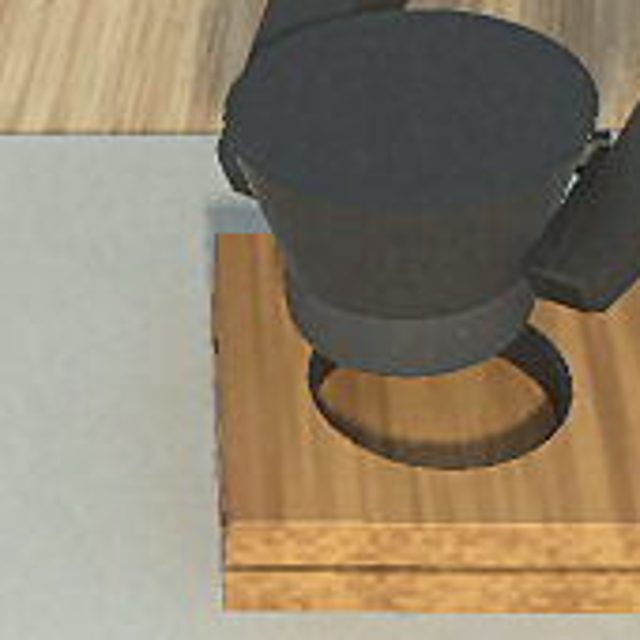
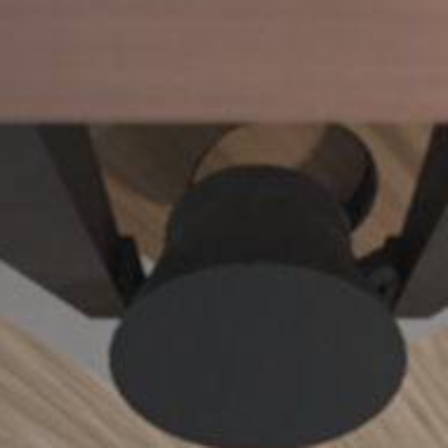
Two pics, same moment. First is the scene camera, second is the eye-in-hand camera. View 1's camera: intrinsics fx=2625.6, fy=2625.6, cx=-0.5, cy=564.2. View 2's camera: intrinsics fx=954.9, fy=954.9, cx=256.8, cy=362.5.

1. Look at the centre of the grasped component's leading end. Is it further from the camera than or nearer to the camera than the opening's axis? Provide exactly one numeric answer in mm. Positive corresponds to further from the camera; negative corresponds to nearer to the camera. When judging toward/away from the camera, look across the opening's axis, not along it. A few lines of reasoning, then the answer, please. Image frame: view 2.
View 2: leading end at [257, 233], opening at [283, 194]
View 1: leading end at [410, 305], opening at [439, 379]
Let g be the gap along the axis, d the offset away from view 2's camera, and s the offset to the right in view 2
s ≈ -5.2 mm
In view 2 it looks 5.2 mm out along the axis: 0.65 g + 0.76 d + 0.02 s = 5.2
In view 1 it looks 8.5 mm out along the axis: 0.75 g - 0.62 d - 0.22 s = 8.5
Solving: g = 9.1 mm, d = -0.8 mm
Final answer: -0.8
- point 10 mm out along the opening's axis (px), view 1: [447, 316]
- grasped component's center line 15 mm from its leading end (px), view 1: [409, 201]
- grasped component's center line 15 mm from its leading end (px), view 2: [257, 302]
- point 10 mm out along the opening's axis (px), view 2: [291, 235]
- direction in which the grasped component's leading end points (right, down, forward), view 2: [0.00, -0.77, 0.64]
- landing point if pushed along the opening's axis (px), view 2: [252, 196]
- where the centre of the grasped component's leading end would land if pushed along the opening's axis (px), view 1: [403, 362]
